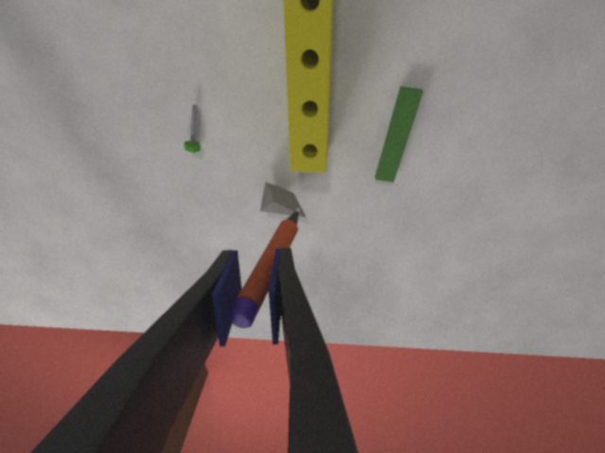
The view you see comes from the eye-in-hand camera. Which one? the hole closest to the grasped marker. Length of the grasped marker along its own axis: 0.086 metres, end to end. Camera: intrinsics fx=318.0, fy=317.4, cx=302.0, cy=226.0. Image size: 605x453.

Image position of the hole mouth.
[310, 151]
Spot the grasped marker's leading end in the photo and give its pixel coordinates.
[298, 208]
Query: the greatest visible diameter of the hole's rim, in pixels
15 px
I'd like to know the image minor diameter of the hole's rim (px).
14 px
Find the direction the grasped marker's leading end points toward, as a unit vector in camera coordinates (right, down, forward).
[0.27, -0.57, 0.77]
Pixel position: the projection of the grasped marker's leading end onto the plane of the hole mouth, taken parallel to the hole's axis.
[309, 156]
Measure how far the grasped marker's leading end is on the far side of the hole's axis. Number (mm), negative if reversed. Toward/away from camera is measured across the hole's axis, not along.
4.3
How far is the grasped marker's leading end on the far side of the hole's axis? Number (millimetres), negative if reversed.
4.3
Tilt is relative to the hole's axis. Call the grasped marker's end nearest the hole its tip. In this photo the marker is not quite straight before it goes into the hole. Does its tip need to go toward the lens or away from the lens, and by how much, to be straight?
Away from the lens, 2°
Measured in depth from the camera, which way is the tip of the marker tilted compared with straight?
Toward the camera
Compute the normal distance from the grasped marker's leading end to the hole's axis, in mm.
4.3 mm
